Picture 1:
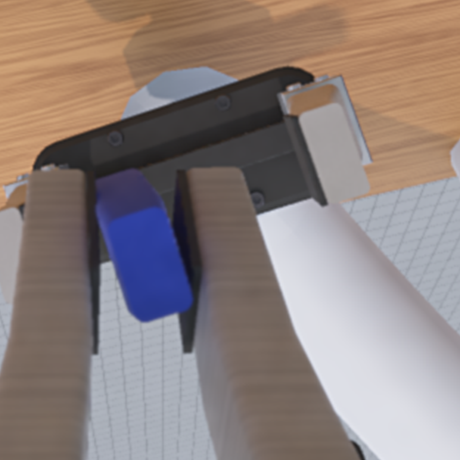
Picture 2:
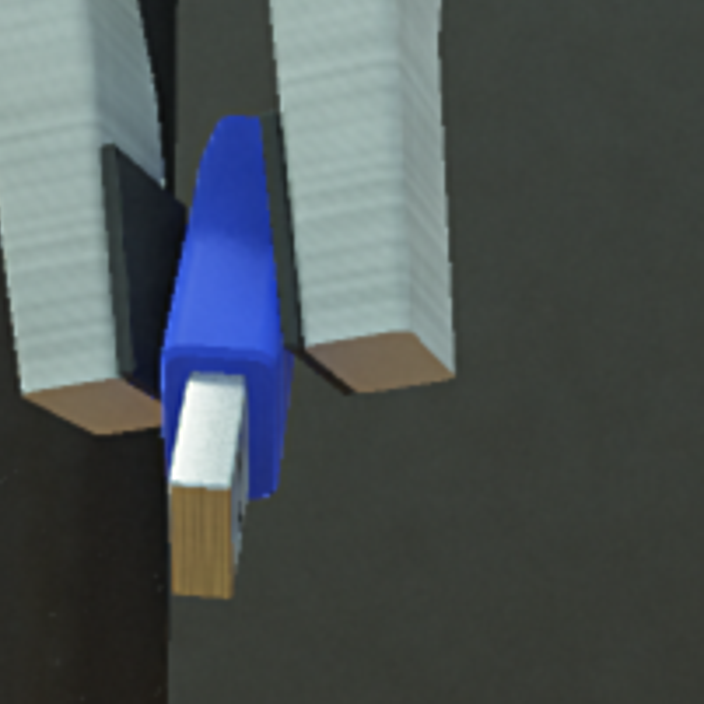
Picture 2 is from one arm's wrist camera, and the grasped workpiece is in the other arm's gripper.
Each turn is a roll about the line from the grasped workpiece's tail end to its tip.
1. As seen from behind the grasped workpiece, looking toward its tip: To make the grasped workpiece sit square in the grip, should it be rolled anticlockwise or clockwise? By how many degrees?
Clockwise, 17°
